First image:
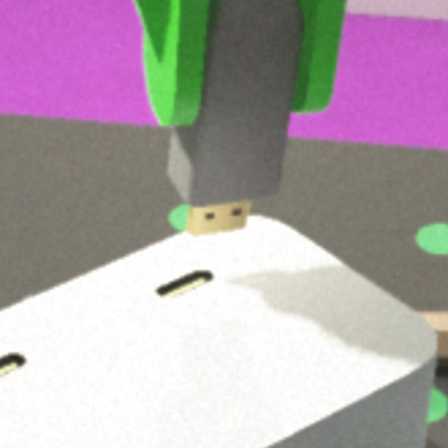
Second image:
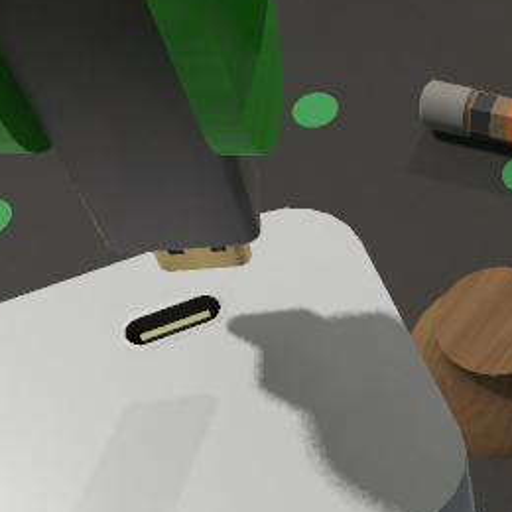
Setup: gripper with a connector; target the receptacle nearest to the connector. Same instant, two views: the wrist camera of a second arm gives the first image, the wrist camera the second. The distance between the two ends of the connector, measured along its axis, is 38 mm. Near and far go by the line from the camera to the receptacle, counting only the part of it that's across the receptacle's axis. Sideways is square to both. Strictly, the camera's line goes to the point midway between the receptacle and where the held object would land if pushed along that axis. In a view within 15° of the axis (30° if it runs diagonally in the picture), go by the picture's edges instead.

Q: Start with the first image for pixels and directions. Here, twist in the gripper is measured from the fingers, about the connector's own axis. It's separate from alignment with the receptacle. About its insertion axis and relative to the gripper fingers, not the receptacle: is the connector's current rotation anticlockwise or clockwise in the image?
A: anticlockwise
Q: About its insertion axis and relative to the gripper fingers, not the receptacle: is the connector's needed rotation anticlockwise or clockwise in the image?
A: clockwise
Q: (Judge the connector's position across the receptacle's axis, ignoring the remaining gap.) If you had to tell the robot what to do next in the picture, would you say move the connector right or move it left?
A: I'd say move it left.
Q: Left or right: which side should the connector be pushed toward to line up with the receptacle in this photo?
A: left
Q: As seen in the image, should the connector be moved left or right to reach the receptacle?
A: Left
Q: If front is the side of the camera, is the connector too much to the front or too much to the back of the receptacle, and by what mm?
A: Too much to the back, 3.5 mm.
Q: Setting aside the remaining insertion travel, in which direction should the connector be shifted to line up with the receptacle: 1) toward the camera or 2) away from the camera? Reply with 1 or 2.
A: 1
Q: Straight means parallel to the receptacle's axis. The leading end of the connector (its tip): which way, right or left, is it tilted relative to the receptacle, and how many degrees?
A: Left, 3°
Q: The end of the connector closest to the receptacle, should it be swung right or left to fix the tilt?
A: It should be swung right.
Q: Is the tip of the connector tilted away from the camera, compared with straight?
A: Yes
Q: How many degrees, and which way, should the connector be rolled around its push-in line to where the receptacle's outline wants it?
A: 19° counterclockwise.
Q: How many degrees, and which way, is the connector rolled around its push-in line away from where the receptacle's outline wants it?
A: 19° clockwise.
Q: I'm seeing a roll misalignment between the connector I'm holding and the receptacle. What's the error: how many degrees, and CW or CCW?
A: 19° CW
